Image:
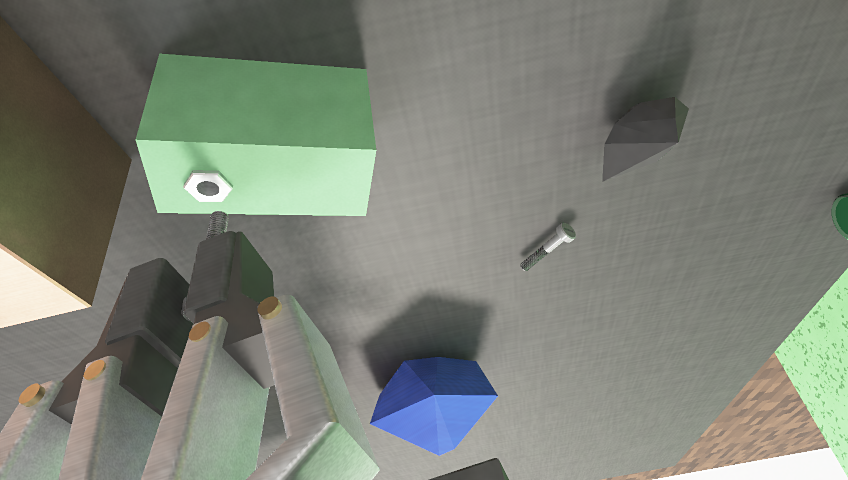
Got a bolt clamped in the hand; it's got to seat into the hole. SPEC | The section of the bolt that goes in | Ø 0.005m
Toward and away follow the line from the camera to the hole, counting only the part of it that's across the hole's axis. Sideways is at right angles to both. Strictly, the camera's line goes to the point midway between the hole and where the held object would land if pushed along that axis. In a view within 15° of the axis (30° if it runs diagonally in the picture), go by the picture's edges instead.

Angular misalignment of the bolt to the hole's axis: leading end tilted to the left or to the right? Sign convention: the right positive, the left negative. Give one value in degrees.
3
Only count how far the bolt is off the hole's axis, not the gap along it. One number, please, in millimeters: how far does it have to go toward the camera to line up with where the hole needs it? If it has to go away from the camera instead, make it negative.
+4.5 mm
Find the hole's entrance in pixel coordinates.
(208, 188)
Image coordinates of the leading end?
(219, 216)
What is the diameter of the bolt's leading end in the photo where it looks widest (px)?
18 px
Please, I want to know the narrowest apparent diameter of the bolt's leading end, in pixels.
11 px
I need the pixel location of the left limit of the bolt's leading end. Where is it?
(211, 214)
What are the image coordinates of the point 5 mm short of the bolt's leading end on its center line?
(217, 229)
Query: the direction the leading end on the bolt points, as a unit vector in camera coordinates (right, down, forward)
[-0.08, -0.78, 0.62]
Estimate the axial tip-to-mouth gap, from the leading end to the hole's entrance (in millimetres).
5.7 mm
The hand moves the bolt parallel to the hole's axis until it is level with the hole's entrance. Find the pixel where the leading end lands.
(221, 201)
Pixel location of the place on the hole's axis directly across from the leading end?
(205, 203)
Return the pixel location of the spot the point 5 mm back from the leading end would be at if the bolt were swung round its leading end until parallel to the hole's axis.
(218, 229)
